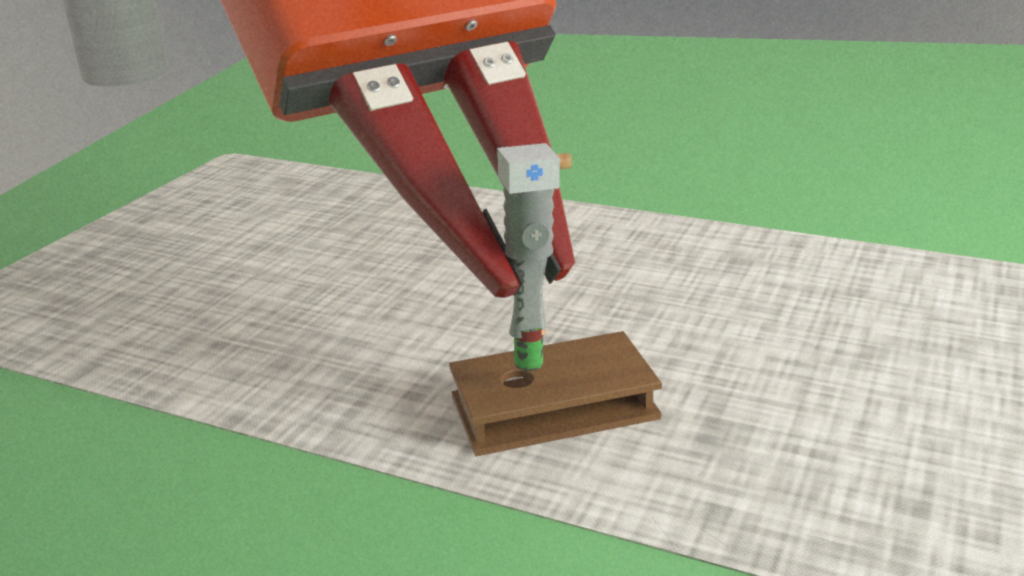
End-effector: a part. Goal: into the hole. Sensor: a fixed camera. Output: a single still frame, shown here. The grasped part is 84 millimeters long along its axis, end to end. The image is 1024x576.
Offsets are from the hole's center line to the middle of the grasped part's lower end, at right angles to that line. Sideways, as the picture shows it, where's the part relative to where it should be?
Too far right
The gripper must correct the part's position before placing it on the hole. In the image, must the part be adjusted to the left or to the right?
To the left
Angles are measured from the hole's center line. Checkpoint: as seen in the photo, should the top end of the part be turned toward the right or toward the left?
left
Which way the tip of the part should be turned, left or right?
It should be turned to the right.
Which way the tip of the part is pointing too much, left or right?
It points too much to the left.
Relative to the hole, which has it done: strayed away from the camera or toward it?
toward
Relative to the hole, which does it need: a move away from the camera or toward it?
away
